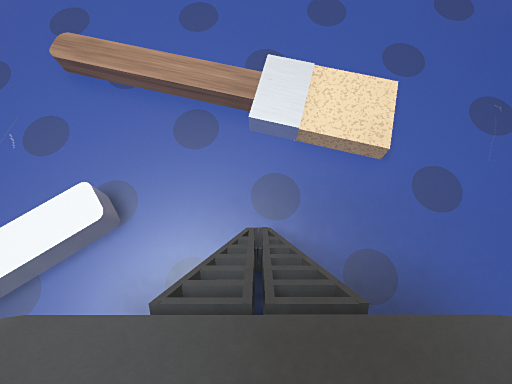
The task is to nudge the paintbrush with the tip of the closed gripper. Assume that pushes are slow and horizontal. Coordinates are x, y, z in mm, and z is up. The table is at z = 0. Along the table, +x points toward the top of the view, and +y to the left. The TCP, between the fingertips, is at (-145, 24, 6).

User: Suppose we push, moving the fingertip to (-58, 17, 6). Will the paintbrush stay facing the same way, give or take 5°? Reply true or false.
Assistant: false
